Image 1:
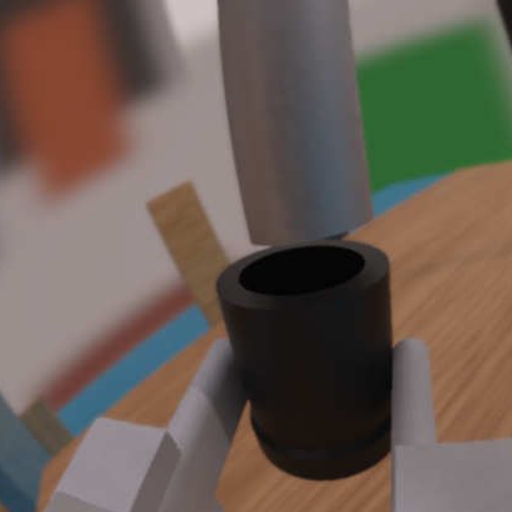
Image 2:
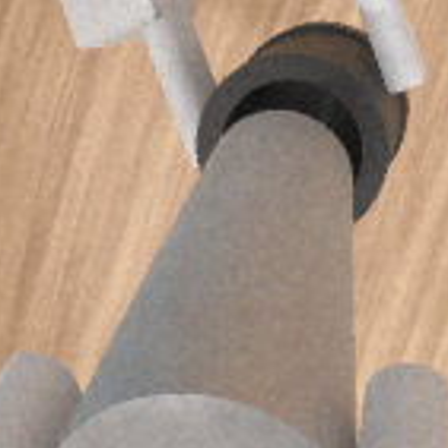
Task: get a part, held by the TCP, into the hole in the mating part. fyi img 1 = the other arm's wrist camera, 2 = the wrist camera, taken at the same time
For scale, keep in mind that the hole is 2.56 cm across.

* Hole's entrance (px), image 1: [301, 266]
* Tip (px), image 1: [311, 226]
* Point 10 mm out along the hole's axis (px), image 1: [295, 217]
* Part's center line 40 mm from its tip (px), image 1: [284, 28]
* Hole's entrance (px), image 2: [290, 150]
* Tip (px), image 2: [279, 181]
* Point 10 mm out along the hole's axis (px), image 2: [280, 164]
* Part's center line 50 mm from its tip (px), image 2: [250, 296]
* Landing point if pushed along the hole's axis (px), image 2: [286, 171]
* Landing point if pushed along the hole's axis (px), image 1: [315, 260]

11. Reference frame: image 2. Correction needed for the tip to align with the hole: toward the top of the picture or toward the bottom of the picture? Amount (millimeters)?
Up, 3.8 mm

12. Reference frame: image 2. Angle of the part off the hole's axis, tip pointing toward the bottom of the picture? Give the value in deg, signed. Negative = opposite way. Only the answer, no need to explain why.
-1

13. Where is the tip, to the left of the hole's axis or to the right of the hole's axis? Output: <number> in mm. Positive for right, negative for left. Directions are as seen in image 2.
-1.0

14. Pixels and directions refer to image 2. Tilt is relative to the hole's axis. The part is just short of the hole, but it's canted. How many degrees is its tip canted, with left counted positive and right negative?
+6°

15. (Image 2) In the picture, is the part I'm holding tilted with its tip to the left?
Yes

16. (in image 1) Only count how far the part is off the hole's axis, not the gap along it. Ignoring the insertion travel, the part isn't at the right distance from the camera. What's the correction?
Bring it closer to the camera.

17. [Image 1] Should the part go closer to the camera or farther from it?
Closer
